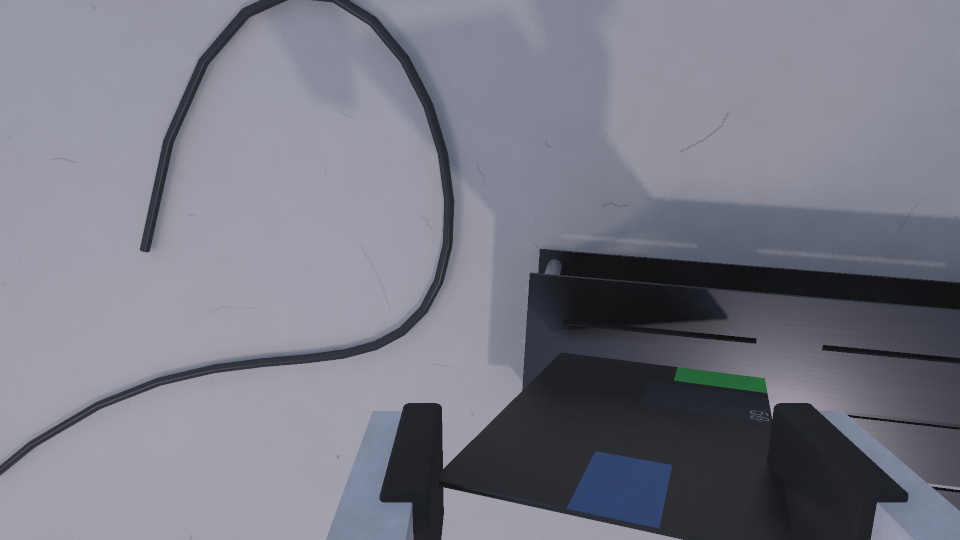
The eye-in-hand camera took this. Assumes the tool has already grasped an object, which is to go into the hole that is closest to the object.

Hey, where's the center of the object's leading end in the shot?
[657, 365]
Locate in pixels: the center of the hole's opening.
[657, 331]
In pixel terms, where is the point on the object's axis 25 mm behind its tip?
[646, 393]
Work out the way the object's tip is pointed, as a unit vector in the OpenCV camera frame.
[0.36, -0.12, 0.93]
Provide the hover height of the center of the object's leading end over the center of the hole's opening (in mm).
13.0 mm
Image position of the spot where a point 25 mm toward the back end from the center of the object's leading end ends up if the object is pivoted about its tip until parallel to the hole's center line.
[666, 406]
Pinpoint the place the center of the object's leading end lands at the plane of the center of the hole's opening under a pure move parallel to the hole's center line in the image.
[653, 349]
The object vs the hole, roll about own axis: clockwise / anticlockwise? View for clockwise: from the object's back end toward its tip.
Anticlockwise
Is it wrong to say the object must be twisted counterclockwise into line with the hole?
Yes
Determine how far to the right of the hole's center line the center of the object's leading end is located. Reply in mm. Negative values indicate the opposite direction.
-2.5
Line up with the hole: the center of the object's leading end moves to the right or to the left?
Right
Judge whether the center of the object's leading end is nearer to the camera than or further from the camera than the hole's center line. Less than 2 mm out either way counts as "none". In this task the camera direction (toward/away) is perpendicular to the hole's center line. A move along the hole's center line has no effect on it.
Further
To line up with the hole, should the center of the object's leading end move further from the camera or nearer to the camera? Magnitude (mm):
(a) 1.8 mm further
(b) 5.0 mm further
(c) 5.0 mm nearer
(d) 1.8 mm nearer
c
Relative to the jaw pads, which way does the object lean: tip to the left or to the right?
Right
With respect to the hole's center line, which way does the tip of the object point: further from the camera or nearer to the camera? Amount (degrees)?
Further, 9°
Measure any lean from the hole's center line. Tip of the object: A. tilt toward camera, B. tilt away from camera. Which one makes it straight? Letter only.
A
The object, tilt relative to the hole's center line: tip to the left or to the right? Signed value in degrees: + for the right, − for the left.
9
